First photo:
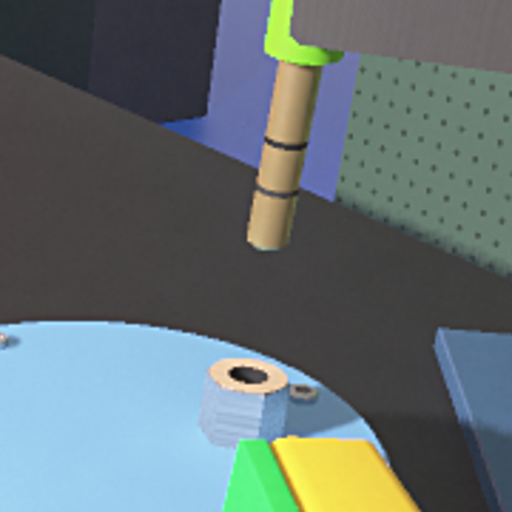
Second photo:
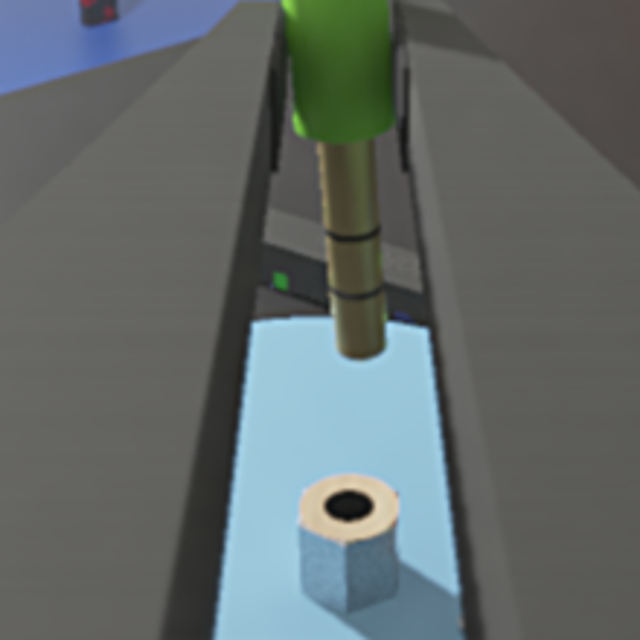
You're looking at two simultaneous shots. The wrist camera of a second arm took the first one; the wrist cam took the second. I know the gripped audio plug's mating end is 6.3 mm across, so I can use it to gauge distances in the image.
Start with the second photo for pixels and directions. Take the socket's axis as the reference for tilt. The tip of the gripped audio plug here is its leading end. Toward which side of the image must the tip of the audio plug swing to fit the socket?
Left
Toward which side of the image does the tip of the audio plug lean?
Right
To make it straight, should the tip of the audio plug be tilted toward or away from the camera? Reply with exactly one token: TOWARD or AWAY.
TOWARD
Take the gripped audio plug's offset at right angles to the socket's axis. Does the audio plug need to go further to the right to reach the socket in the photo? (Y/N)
N
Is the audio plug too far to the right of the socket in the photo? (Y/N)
Y
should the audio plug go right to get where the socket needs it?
no
